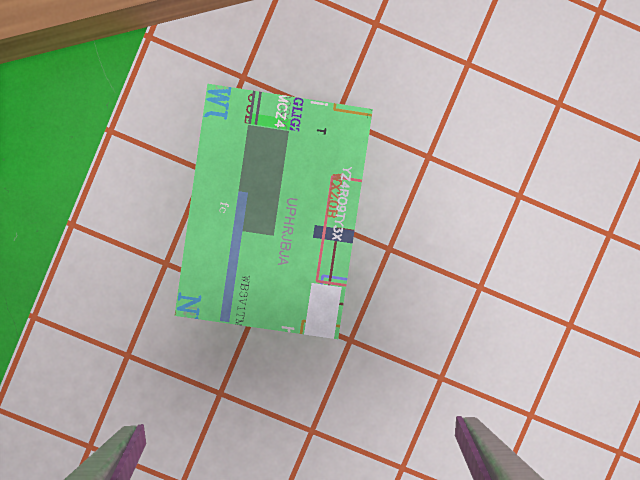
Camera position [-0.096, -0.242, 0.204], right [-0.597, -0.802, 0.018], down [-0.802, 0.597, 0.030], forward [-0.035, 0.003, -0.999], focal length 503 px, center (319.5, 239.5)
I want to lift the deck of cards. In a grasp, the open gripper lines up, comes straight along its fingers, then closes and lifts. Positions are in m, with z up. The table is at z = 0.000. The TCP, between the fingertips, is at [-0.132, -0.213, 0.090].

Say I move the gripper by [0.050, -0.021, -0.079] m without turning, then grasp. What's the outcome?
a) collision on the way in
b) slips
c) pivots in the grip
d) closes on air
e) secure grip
e

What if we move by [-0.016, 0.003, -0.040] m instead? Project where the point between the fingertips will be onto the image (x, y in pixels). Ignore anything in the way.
[327, 425]

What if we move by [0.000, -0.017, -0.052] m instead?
[344, 336]

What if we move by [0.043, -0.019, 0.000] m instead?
[255, 228]

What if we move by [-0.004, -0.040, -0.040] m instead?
[415, 310]

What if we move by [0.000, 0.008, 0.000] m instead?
[272, 450]

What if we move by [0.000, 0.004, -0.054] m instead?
[294, 371]
